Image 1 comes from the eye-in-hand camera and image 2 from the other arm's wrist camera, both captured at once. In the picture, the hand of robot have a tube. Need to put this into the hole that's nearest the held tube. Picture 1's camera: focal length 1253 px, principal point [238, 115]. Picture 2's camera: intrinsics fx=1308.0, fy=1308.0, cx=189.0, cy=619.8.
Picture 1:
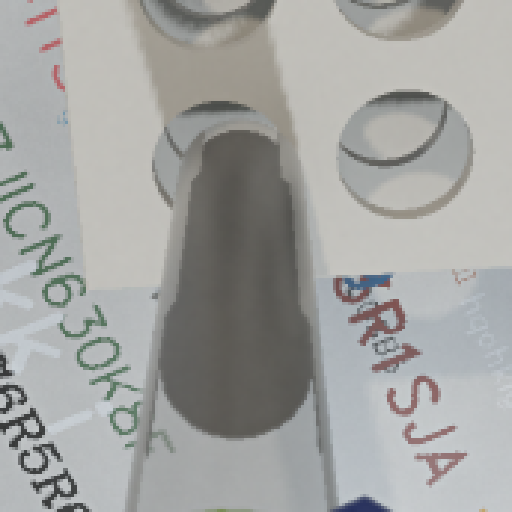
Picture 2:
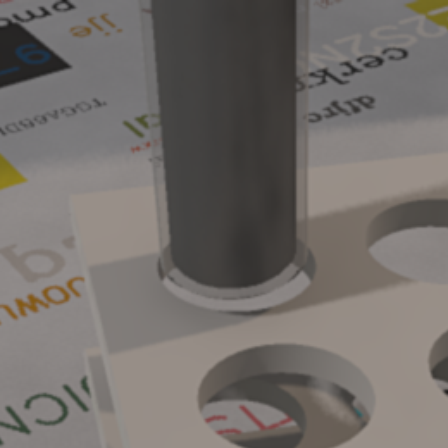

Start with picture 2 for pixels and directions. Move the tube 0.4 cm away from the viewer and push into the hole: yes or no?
No. Swing the tube's rear end 2° to the right, pivoting on its tip. Then make that move, and push it straight in.
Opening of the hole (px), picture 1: [220, 166]
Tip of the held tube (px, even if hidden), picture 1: [240, 176]
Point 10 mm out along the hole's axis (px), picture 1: [219, 184]
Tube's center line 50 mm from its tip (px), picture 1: [237, 307]
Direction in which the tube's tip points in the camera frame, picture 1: [0.01, -0.31, 0.95]
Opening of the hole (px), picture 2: [236, 265]
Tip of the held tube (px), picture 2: [233, 261]
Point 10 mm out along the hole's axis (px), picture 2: [237, 205]
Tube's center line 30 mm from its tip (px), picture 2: [225, 60]
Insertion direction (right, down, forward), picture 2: [0.02, 0.67, 0.74]
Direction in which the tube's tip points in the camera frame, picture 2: [0.06, 0.67, 0.74]
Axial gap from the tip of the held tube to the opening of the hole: 0.3 cm
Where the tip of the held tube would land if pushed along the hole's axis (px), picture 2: [233, 278]
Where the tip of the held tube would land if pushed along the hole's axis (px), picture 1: [240, 171]
